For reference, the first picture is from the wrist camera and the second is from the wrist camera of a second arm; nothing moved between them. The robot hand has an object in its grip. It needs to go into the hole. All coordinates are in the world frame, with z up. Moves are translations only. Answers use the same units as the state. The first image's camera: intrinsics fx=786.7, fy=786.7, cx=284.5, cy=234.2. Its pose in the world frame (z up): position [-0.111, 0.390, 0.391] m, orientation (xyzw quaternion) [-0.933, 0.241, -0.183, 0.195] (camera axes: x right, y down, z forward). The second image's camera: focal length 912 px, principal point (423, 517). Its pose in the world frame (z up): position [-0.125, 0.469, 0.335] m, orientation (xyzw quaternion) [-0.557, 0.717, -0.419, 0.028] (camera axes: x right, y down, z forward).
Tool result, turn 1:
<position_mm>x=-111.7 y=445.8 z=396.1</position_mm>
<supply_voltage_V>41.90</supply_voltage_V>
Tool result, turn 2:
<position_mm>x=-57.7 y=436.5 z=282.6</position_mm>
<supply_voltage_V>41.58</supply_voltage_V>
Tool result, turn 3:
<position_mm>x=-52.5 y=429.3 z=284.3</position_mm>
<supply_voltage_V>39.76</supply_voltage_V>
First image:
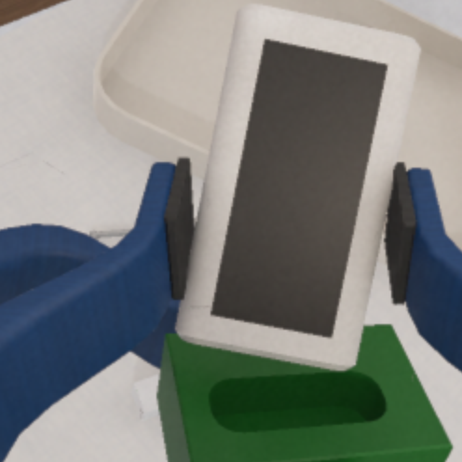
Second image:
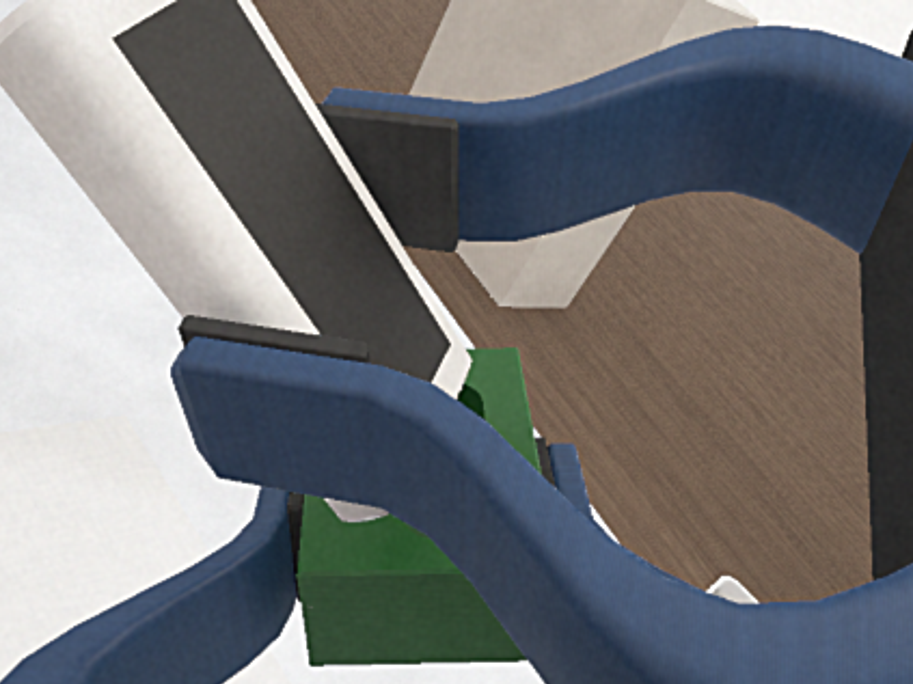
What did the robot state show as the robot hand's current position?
x=-52.5 y=429.3 z=284.3
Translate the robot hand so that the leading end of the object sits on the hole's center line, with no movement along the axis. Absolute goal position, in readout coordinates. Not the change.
x=-47.9 y=423.3 z=285.7
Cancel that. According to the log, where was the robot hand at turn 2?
x=-57.7 y=436.5 z=282.6
